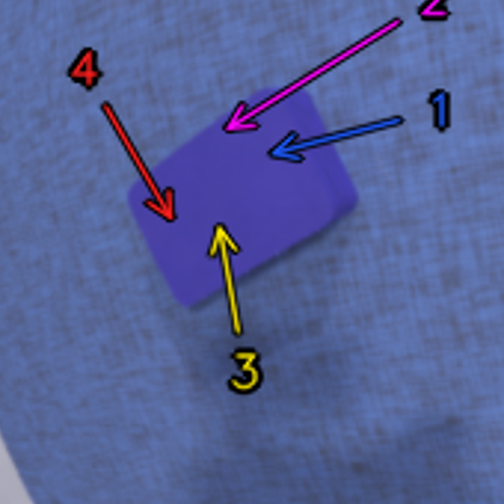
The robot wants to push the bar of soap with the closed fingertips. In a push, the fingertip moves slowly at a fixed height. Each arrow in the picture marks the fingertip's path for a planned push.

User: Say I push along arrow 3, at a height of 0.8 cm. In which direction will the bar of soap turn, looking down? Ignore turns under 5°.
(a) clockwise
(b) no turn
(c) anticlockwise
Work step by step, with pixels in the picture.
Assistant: The push goes from [238, 332] to [219, 228].
In the picture, it goes mostly up.
The center of mass is at [236, 197]. Projected to the push's height, it's at [241, 196].
The push's line passes left of the center of mass.
Pushing up, left of the center of mass, turns it clockwise.
Answer: a
